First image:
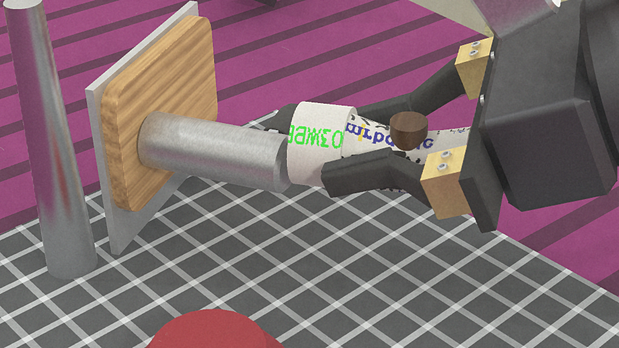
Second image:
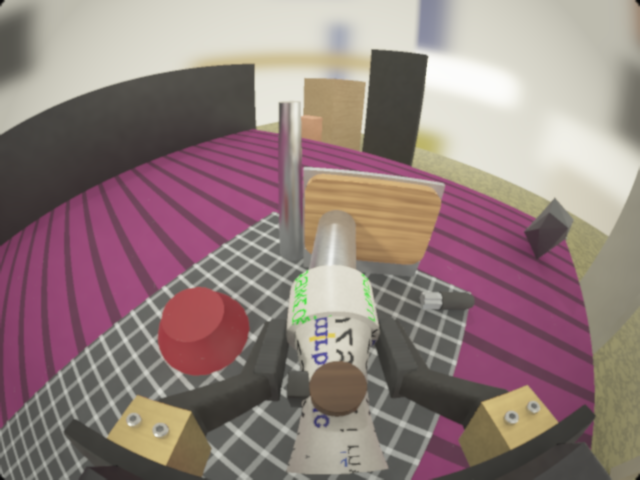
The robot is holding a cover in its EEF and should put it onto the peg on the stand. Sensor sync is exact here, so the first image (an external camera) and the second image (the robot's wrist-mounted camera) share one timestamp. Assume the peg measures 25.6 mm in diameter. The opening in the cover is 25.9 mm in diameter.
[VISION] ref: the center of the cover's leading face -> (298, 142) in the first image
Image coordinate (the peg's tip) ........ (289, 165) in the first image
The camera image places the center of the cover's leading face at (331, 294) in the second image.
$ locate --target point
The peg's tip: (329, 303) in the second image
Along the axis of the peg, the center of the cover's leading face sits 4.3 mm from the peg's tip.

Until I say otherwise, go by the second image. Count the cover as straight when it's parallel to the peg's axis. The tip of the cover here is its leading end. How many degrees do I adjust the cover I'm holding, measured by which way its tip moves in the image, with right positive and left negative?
6°
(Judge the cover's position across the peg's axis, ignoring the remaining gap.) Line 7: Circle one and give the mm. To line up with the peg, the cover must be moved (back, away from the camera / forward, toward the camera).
Back, away from the camera, 12.1 mm
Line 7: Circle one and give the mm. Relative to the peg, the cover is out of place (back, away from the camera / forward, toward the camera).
Forward, toward the camera, 12.1 mm
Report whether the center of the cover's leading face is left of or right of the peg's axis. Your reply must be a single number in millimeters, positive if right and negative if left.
0.6
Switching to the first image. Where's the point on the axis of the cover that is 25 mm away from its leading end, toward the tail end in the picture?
(355, 149)
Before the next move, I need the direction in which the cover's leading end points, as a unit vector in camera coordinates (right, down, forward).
[-0.97, -0.12, 0.23]
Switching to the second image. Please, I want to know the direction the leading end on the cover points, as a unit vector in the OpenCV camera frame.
[0.00, -0.60, 0.80]
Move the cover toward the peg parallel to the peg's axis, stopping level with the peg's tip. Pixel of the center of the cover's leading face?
(331, 287)
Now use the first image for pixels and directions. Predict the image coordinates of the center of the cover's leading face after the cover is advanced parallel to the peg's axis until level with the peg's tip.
(288, 140)
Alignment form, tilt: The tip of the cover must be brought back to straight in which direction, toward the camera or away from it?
The tip must be brought back 5° away from the camera.
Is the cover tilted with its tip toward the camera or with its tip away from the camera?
It's tilted 5° with its tip toward the camera.
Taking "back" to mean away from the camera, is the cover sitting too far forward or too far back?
too far forward
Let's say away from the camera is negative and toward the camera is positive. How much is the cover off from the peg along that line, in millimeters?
+6.3 mm
